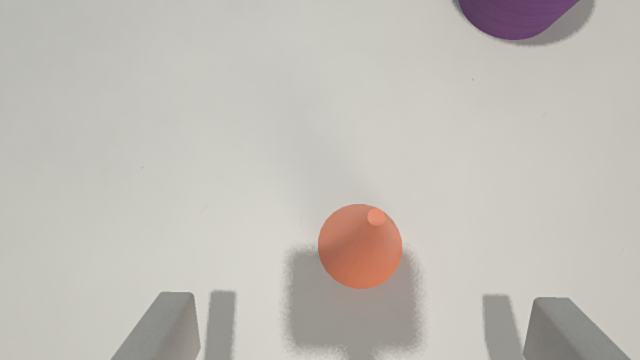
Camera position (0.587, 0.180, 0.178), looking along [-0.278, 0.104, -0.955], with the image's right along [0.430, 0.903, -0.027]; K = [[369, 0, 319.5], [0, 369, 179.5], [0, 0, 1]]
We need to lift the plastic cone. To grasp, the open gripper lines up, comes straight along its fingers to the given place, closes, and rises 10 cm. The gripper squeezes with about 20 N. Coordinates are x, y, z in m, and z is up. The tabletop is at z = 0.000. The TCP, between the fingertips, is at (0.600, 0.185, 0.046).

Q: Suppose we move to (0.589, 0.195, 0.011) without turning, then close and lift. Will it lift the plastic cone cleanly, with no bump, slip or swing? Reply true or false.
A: false
